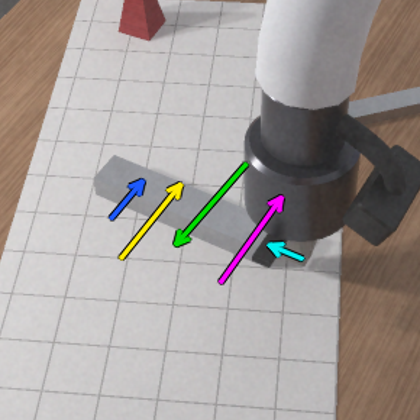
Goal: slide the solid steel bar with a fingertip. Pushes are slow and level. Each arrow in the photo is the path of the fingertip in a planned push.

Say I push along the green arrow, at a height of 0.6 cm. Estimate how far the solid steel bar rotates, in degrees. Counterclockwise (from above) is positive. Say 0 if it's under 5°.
-33
